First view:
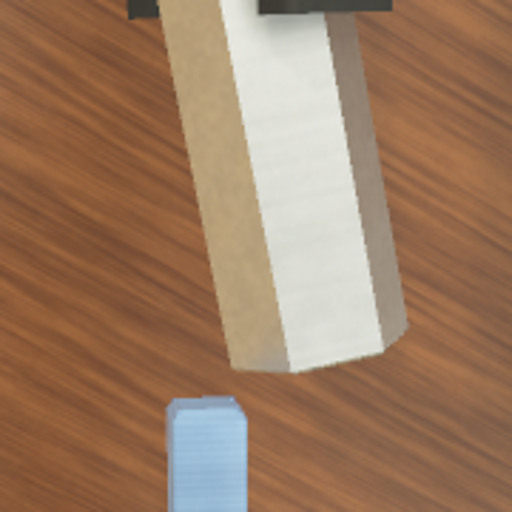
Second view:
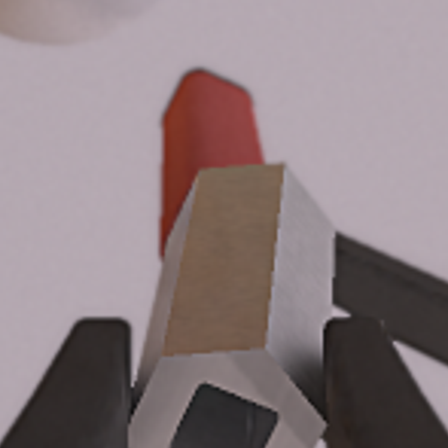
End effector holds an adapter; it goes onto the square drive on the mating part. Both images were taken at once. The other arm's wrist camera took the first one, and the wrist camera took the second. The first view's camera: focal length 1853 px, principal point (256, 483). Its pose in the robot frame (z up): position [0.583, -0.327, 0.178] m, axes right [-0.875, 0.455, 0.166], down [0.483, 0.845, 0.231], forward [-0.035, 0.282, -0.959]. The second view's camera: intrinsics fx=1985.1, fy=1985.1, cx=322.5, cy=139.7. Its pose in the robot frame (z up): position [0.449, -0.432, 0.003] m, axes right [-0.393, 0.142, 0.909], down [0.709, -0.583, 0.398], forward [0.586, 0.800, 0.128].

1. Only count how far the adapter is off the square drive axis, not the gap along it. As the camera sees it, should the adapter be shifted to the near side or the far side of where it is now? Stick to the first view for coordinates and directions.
the near side
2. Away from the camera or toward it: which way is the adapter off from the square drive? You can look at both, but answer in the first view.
away
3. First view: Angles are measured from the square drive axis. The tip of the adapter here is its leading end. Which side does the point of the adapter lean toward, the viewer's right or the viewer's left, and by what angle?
The viewer's right, 11°
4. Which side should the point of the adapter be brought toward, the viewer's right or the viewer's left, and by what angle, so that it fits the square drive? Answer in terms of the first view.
The viewer's left, 11°
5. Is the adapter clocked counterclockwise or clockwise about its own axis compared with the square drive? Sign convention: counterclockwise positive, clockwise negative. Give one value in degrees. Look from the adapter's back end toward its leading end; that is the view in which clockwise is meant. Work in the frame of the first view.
3
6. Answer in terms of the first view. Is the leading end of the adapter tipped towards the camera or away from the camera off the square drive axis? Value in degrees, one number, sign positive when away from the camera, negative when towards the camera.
1
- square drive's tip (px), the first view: (206, 403)
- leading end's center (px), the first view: (321, 351)
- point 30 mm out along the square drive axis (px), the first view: (202, 37)
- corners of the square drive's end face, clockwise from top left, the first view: (172, 397), (233, 395), (240, 408), (177, 410)
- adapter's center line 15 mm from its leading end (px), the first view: (288, 178)
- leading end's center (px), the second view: (251, 231)
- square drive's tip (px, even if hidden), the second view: (225, 325)
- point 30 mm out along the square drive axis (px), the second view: (235, 435)
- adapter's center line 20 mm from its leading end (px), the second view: (238, 328)
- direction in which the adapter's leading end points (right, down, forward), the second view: [0.02, -0.36, 0.93]
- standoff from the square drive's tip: 4 mm
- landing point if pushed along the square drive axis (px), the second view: (249, 222)
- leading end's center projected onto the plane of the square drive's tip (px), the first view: (321, 393)
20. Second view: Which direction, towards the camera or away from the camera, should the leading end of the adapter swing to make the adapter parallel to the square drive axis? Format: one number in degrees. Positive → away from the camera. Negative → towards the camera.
9
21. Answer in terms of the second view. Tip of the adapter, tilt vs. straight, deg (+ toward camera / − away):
9°
